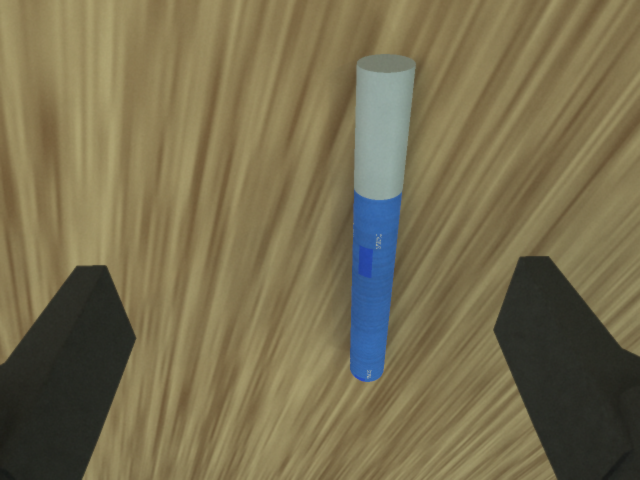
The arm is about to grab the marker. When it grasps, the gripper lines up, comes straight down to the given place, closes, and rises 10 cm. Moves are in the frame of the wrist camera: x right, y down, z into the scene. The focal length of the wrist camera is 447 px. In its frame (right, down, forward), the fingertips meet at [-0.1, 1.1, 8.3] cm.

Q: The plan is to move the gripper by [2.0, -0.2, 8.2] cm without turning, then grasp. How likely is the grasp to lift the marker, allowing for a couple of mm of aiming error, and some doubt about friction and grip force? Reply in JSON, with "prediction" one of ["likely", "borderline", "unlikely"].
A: {"prediction": "borderline"}

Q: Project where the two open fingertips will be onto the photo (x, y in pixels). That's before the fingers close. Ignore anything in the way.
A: [274, 267] and [466, 263]
